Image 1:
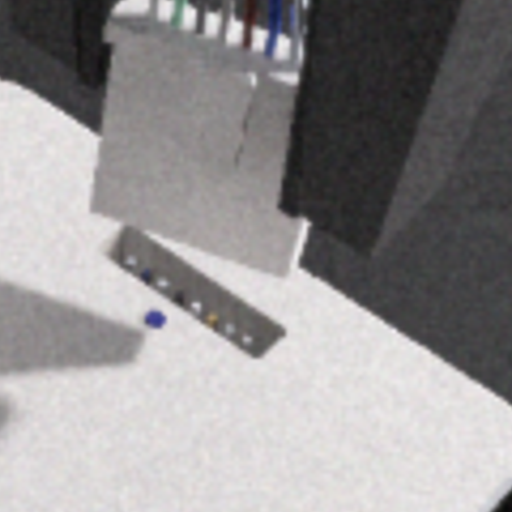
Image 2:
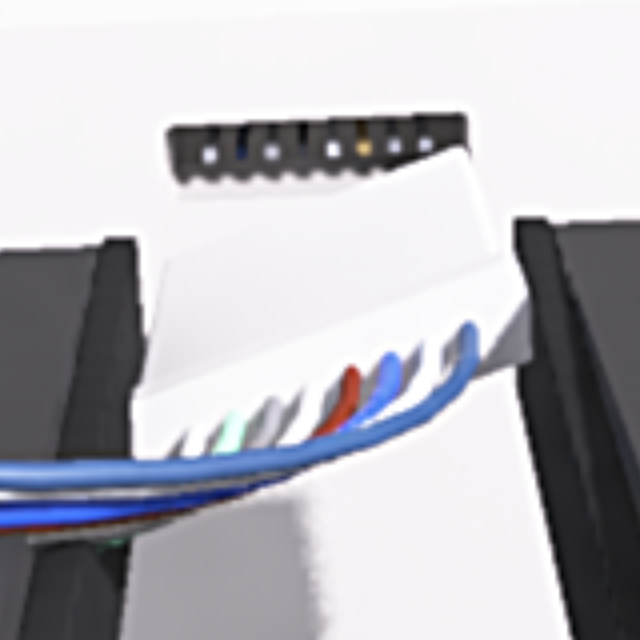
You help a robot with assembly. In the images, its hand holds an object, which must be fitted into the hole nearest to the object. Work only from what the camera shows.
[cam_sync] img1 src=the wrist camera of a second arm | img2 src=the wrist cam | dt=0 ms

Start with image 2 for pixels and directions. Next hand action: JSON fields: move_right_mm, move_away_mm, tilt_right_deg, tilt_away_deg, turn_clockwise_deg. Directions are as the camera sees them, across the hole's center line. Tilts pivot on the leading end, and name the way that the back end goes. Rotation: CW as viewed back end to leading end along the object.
{"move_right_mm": -0.3, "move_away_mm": -2.1, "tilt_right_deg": 0, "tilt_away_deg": 0, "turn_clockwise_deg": 19}

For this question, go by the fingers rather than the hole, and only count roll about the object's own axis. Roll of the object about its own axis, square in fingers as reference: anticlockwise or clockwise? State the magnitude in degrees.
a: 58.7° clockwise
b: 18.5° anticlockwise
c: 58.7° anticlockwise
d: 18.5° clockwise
b
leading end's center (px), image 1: (194, 231)
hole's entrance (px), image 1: (190, 289)
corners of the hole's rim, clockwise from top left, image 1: (93, 249), (126, 221), (290, 330), (257, 361)
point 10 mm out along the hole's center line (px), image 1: (206, 217)
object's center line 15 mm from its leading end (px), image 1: (219, 111)
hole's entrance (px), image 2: (318, 156)
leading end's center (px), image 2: (325, 235)
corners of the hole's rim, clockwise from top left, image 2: (162, 124), (469, 110), (472, 188), (166, 203)
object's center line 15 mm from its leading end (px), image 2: (329, 324)
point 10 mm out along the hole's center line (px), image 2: (319, 201)
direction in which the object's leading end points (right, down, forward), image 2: [-0.03, -0.11, 0.99]
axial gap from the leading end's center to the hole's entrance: 10.0 mm
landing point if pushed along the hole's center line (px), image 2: (323, 188)
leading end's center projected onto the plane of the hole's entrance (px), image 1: (178, 303)

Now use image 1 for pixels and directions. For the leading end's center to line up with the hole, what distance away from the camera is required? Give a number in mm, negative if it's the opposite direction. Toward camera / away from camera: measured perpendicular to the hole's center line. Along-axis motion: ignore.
2.0

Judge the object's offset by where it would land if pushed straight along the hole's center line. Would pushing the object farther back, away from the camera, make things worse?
No
